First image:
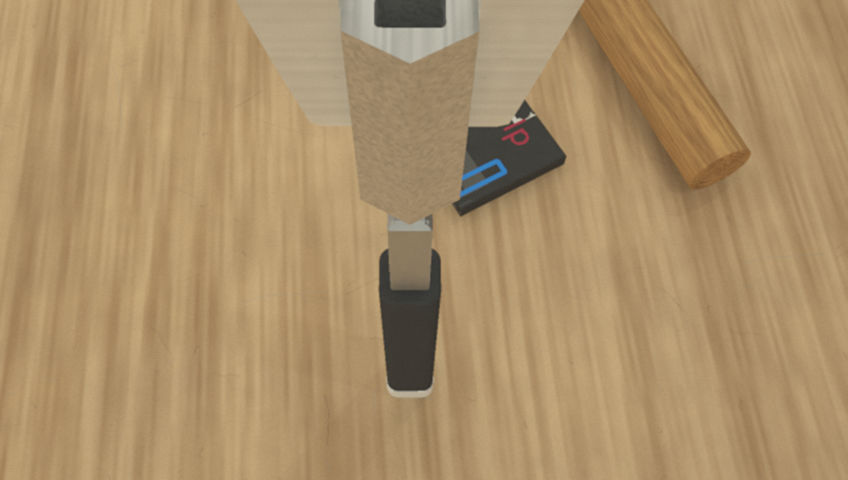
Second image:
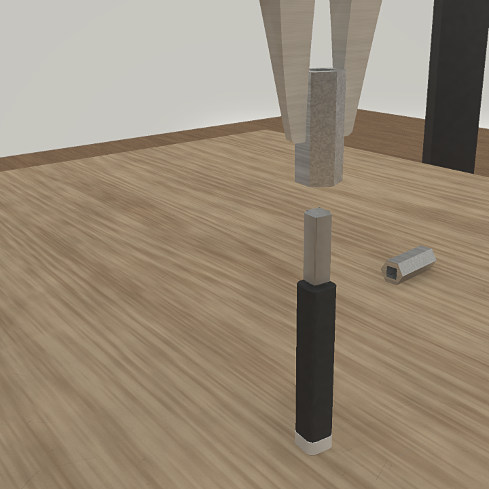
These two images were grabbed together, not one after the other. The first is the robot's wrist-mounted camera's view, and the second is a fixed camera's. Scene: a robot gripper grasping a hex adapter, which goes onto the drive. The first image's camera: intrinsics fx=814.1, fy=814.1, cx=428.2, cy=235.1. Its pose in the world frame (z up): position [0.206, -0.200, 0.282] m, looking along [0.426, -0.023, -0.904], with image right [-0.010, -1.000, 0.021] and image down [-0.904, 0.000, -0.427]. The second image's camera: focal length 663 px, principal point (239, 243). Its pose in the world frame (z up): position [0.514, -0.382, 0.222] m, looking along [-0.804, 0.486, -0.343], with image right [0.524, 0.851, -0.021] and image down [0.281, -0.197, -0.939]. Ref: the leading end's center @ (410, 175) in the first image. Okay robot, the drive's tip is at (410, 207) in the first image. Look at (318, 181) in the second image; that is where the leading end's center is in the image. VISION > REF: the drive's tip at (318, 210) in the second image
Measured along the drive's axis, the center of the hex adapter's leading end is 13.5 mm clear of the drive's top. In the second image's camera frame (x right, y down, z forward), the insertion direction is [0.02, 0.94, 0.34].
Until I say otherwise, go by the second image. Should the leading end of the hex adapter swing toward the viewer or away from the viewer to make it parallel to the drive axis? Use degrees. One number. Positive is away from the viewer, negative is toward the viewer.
0.0
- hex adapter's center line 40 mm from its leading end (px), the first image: (410, 42)
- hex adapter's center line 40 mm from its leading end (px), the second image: (320, 91)
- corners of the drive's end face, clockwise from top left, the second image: (306, 209), (319, 206), (330, 210), (316, 213)
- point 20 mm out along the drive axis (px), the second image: (318, 167)
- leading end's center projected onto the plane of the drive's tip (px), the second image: (318, 210)
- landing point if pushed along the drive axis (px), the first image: (410, 207)
